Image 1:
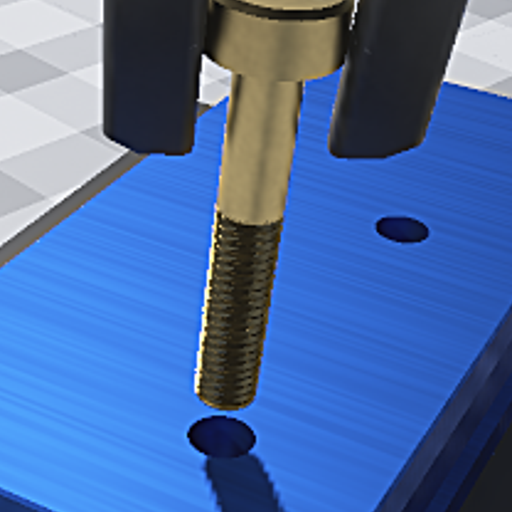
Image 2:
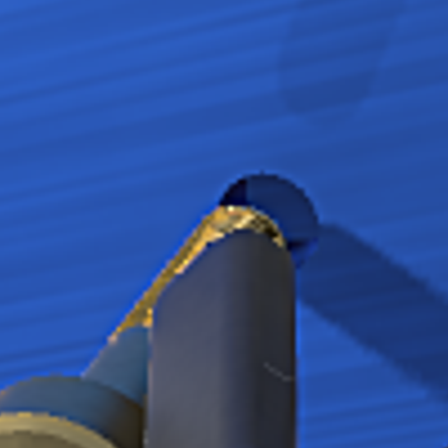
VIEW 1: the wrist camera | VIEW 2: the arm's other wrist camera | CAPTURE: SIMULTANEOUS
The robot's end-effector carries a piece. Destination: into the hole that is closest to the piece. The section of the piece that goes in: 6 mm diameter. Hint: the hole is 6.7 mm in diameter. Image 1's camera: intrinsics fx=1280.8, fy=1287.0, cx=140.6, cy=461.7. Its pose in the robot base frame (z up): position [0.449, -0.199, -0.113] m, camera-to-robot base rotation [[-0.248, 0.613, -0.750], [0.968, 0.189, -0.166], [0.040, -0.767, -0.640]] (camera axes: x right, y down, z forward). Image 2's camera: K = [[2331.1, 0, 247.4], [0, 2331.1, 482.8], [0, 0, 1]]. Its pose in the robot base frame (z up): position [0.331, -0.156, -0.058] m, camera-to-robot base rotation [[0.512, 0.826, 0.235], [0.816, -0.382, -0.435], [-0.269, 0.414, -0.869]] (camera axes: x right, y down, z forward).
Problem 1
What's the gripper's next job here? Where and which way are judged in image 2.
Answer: It's lined up and straight, so guide it straight in.
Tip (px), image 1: (225, 393)
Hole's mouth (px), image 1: (221, 436)
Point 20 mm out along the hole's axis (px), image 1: (240, 257)
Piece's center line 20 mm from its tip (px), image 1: (250, 206)
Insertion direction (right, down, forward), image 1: [-0.04, 0.77, 0.64]
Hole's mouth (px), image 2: (267, 225)
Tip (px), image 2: (241, 250)
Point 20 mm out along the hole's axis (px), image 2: (171, 342)
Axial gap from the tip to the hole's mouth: 5.1 mm
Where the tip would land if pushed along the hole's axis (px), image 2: (264, 223)
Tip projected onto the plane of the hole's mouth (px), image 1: (220, 435)
